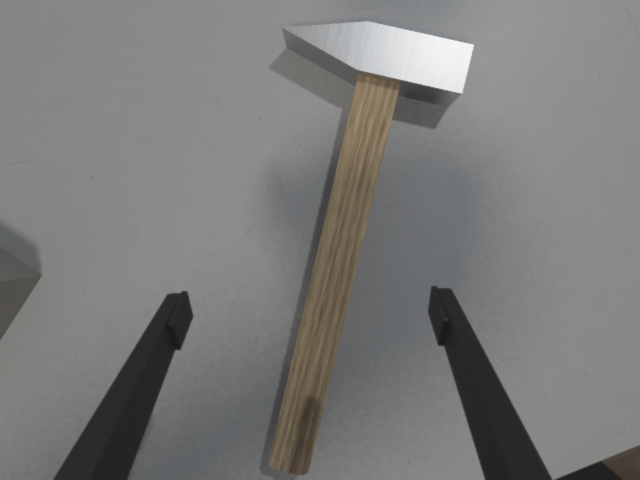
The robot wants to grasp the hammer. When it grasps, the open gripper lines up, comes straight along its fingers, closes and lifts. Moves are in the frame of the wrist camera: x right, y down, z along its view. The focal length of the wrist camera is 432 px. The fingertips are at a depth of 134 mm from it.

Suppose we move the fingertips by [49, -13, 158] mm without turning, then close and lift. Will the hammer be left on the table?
Yes

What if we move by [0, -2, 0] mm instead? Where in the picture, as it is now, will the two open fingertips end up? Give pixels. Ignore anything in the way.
[191, 296] and [429, 292]
